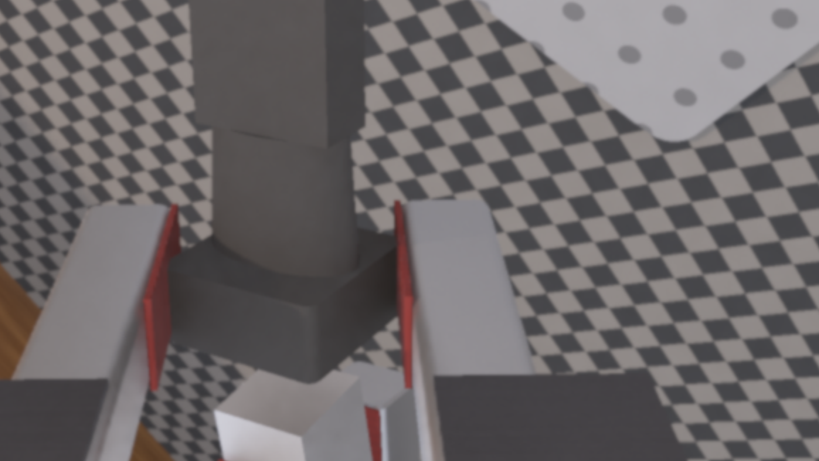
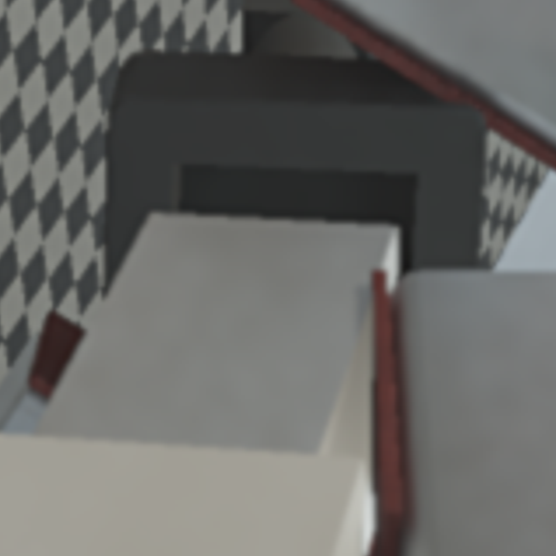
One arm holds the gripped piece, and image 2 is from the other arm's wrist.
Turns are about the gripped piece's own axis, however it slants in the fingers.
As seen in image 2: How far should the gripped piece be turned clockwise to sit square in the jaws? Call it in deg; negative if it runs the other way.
31
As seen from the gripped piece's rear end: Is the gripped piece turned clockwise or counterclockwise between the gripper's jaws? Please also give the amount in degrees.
Clockwise, 31°
